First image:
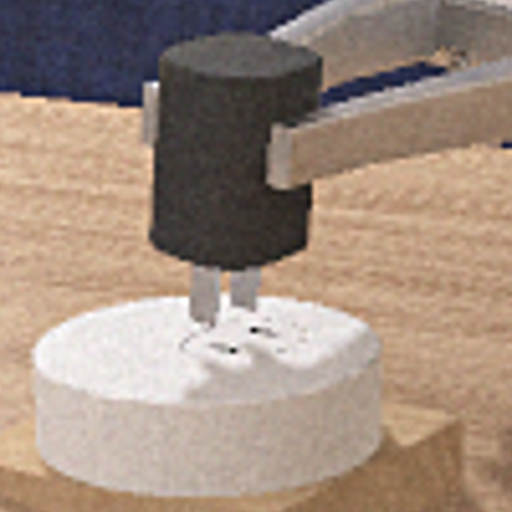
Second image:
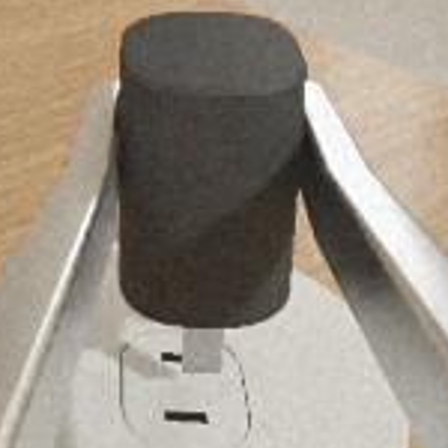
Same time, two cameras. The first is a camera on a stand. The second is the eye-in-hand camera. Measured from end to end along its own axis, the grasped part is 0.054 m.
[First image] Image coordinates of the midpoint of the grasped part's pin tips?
(223, 316)
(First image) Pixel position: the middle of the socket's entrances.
(243, 340)
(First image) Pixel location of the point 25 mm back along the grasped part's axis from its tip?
(231, 198)
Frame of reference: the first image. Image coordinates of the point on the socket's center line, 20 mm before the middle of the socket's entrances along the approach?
(241, 244)
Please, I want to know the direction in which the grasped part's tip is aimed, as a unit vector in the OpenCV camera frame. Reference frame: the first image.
[-0.03, 0.92, 0.40]
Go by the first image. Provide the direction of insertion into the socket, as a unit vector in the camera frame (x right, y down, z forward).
[0.05, 0.94, 0.34]
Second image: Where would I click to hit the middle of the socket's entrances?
(183, 386)
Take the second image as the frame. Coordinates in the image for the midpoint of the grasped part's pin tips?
(199, 343)
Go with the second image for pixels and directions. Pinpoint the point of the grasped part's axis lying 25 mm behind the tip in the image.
(204, 215)
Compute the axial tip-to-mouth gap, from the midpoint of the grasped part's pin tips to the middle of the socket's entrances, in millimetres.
5.7
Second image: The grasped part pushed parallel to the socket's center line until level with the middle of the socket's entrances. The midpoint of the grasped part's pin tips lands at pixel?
(194, 370)
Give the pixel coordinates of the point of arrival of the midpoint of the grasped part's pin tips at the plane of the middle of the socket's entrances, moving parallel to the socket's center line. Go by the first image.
(224, 343)
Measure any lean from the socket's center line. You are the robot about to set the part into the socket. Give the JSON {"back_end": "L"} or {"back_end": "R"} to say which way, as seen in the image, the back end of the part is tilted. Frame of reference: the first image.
{"back_end": "R"}
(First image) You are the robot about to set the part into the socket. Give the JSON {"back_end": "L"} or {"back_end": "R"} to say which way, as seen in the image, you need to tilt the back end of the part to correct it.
{"back_end": "L"}
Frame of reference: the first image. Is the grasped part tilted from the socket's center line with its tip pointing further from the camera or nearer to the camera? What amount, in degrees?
4° further
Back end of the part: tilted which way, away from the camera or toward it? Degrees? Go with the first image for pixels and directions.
Toward the camera, 4°
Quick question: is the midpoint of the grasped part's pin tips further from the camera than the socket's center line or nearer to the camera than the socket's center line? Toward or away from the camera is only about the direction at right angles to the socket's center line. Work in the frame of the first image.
nearer
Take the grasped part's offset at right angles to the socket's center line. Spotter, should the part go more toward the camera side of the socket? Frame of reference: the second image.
Yes
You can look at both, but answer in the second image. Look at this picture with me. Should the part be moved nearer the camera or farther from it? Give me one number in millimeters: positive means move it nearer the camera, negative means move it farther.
+4.0 mm
